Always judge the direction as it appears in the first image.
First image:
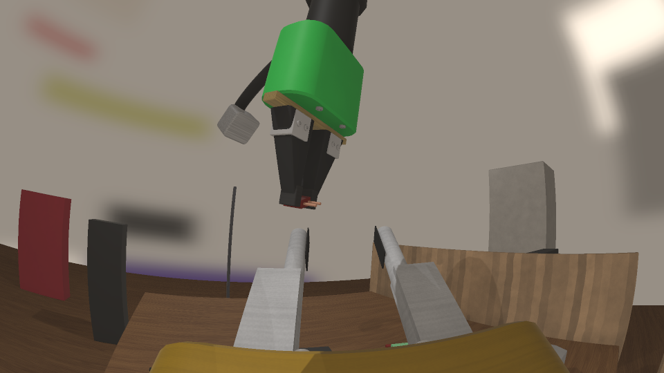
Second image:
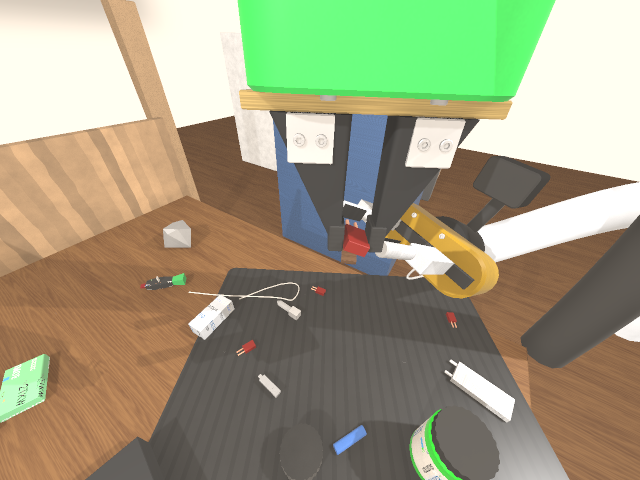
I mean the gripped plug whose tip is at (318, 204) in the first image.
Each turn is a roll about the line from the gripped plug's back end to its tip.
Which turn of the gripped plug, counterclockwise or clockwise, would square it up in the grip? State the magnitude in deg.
20° clockwise
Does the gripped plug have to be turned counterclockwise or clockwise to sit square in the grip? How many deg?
20° clockwise
